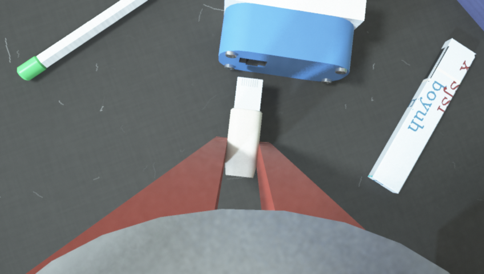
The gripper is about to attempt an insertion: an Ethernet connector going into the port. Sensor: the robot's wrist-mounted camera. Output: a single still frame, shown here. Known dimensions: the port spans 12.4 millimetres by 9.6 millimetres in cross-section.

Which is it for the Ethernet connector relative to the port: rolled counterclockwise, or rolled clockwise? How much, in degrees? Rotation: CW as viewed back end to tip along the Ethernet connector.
2° counterclockwise
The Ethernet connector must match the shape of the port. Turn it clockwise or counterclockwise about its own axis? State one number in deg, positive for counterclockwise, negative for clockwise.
-2
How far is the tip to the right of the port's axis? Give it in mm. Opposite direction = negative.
-0.2
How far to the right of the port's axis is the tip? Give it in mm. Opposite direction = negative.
-0.2
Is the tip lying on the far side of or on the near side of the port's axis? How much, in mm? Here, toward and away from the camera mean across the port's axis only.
4.9 mm to the far side
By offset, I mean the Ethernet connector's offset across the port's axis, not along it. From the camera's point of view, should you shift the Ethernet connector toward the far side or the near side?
The near side
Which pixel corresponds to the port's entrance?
(252, 61)
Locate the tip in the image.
(249, 80)
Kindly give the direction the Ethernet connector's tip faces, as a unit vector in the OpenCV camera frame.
[0.11, -0.99, 0.11]
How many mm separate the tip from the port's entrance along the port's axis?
7.3 mm
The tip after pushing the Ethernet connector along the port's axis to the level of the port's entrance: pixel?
(251, 64)
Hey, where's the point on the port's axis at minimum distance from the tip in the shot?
(250, 77)
